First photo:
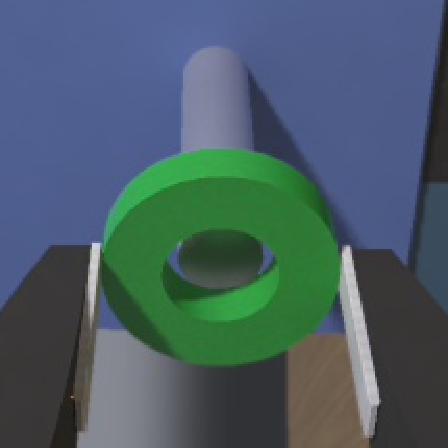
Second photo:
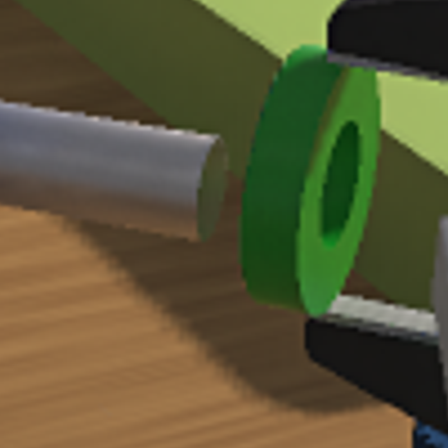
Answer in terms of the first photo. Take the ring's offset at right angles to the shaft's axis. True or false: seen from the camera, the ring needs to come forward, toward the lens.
False
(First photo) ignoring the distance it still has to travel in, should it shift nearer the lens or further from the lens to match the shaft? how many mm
further from the lens, 6.2 mm
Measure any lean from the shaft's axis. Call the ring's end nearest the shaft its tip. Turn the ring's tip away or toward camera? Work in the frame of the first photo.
away
